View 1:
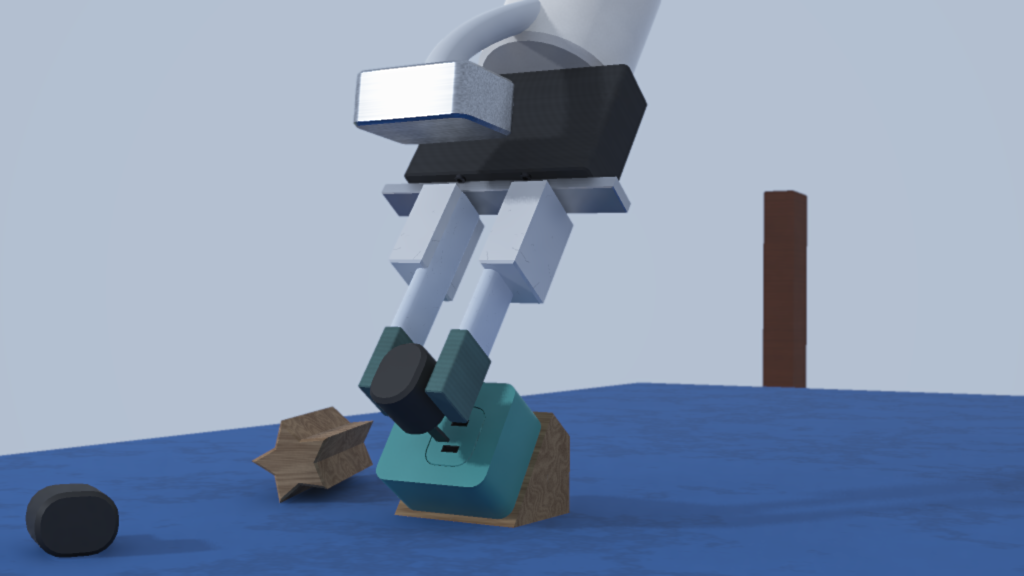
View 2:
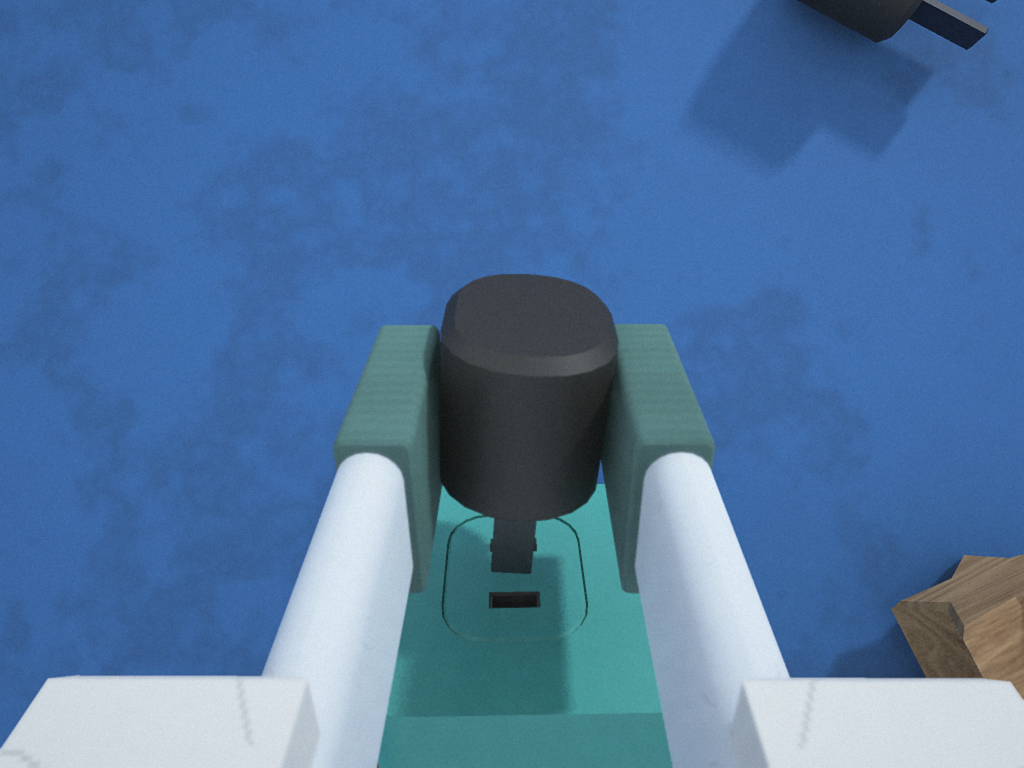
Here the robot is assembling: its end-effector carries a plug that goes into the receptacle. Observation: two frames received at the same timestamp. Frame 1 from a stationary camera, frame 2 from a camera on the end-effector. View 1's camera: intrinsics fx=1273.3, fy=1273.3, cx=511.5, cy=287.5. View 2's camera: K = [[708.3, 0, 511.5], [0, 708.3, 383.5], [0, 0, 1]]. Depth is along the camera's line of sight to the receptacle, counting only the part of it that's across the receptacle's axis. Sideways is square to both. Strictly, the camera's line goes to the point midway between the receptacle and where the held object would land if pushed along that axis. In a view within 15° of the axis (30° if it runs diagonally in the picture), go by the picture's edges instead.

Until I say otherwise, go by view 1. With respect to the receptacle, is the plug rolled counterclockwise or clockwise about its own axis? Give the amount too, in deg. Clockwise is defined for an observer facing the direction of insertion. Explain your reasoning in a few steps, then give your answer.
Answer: Across its tip, its midline runs from (443, 442) to (455, 413)
Matched to the receptacle, that would run from (443, 442) to (454, 413)
So it's rolled about 1° clockwise
So: clockwise, 1 degree

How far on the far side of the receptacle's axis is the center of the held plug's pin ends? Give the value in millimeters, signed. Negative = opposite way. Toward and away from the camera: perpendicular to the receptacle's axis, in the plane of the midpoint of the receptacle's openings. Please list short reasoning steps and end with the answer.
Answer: View 1: tip at (449, 427), receptacle at (455, 435)
View 2: tip at (511, 542), receptacle at (514, 571)
Let g be the gap along the axis, d the offset away from view 1's camera, and s the offset to the right in view 1
s ≈ 0.2 mm
In view 1 it looks 4.1 mm out along the axis: 0.68 g + 0.73 d = 4.1
In view 2 it looks 4.5 mm out along the axis: 0.71 g - 0.42 d - 0.57 s = 4.5
Solving: g = 6.3 mm, d = -0.3 mm
So: -0.3

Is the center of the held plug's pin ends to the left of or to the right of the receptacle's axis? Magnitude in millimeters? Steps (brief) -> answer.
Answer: Tip at (449, 427), receptacle at (455, 435)
Gap along the axis ≈ 6.4 mm
Pushed straight in, it lands at (455, 435)
Its miss has a component of 0.5 px right
Scale that way ≈ 2.4 px/mm
Offset = 0.5 / 2.4 = 0.2 mm
So: right, 0.2 mm

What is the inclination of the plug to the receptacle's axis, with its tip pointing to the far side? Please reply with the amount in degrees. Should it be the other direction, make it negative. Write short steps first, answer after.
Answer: Tip at (449, 427)
30 mm back along its center line: (411, 387)
If it were straight, that would be at (415, 388)
The difference has a component of 3.5 px to the far side
At about 1.75 px/mm, that's 3.5 / 1.75 = 2.0 mm
Its tail end leans asin(2.0 / 30) = 4° that way, so its tip points to the near side
So: -4

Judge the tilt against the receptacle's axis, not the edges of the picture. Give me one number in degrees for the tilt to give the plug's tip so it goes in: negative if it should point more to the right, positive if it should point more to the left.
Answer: +2°

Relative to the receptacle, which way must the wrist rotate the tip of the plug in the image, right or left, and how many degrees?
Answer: Left, 2 degrees
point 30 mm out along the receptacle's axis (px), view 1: (422, 397)
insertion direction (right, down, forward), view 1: [0.41, 0.60, 0.69]
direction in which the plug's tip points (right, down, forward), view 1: [0.47, 0.61, 0.64]
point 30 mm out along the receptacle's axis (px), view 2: (512, 422)
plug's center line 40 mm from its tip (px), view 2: (529, 324)
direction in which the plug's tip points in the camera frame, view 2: [-0.06, 0.86, 0.51]
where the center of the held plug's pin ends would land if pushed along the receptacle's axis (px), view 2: (511, 571)
